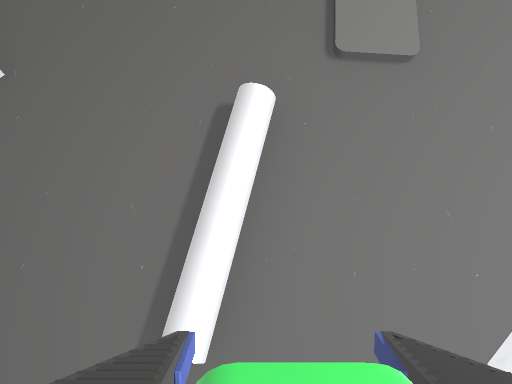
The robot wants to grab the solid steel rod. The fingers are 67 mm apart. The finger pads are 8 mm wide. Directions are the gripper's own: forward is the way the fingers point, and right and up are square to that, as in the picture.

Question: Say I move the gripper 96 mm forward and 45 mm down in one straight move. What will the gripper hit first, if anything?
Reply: The solid steel rod

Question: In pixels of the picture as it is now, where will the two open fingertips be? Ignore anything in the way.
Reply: (222, 325) and (323, 325)

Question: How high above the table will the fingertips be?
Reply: -9 mm

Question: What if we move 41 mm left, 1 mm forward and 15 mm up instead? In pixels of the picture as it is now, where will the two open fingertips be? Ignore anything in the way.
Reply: (83, 303) and (263, 303)
